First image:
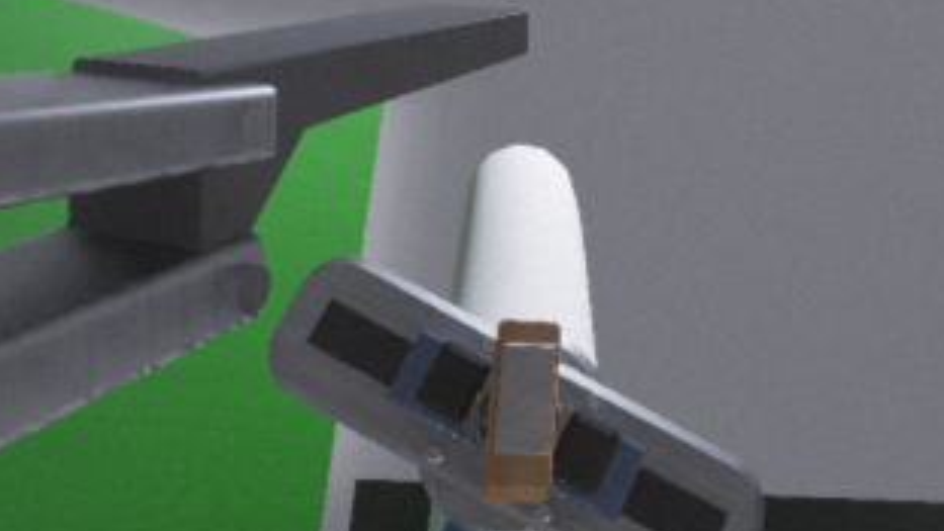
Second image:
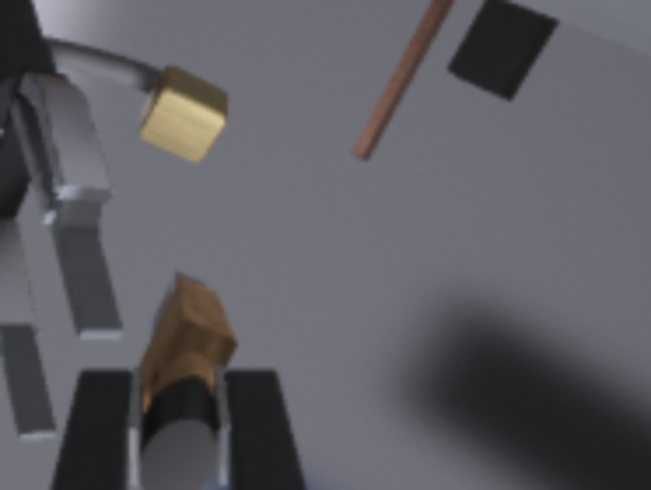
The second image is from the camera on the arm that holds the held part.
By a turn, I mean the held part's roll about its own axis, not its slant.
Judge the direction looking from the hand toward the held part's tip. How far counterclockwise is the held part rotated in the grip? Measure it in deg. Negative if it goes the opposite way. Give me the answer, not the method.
-24
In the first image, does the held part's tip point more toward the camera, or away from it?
toward
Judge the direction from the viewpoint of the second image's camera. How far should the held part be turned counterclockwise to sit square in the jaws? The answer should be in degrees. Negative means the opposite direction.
24
